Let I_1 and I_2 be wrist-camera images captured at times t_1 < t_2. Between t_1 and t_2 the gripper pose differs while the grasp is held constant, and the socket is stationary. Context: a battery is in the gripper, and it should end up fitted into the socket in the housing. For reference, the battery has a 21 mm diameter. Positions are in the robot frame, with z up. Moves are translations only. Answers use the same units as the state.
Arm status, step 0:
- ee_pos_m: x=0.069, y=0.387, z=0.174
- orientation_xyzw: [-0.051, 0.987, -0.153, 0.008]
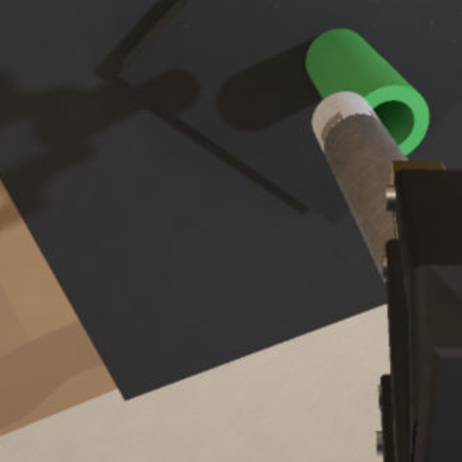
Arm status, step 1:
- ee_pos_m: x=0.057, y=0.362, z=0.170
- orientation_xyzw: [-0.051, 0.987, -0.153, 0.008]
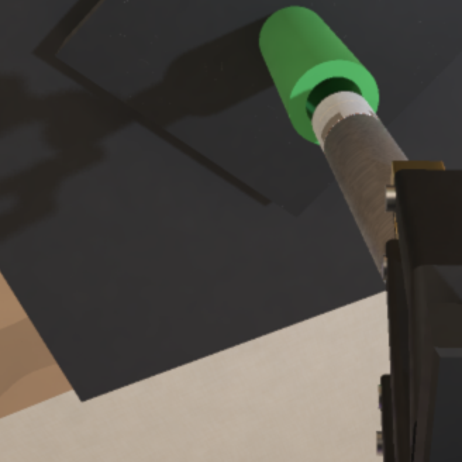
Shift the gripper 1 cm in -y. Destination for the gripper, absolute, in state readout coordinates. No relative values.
x=0.057, y=0.352, z=0.170

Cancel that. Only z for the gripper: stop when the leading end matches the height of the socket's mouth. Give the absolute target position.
x=0.057, y=0.362, z=0.159

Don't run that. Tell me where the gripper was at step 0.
x=0.069, y=0.387, z=0.174
